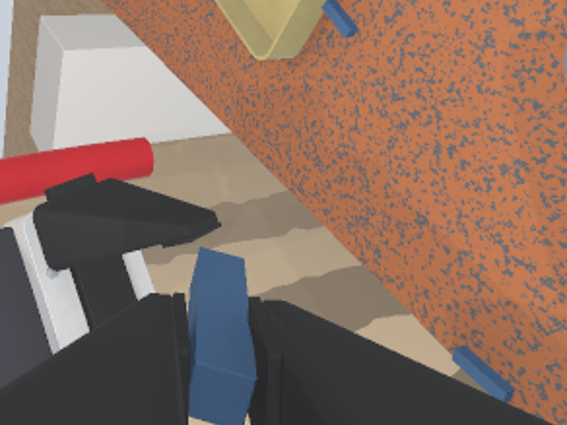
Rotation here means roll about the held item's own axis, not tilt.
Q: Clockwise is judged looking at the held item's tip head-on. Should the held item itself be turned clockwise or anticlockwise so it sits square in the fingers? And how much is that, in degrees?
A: clockwise, 11°
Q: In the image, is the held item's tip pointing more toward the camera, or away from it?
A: away
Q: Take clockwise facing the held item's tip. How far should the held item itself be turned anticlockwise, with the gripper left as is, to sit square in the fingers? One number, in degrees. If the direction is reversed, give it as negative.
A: -11
